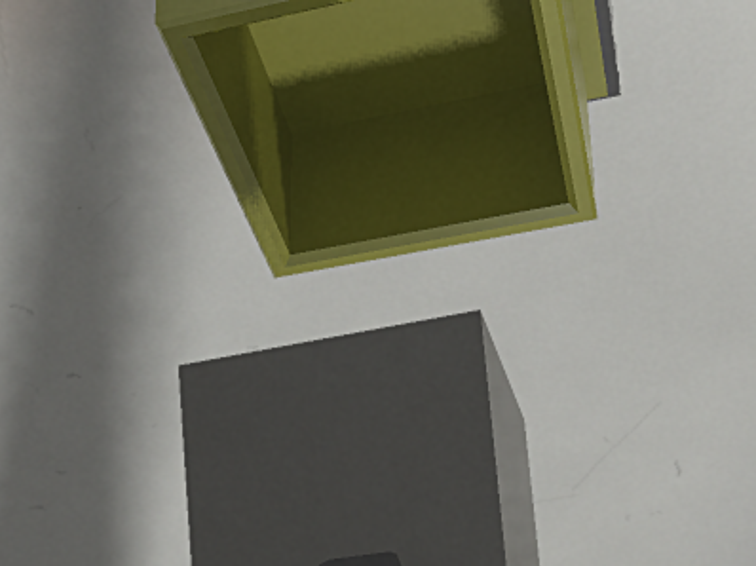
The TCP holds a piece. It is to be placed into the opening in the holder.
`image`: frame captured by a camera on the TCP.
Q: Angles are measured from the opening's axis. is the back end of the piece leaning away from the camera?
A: yes

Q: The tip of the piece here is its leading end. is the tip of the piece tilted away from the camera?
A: no

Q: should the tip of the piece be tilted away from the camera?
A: yes

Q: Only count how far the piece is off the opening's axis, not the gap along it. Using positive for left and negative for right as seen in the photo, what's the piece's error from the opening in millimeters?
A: +3.1 mm

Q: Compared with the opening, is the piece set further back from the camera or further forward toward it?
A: Further back

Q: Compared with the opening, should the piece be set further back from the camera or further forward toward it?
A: Further forward

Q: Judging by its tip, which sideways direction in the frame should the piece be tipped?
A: Right

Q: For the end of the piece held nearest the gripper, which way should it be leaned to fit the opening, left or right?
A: left

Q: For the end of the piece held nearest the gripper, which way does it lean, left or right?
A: right
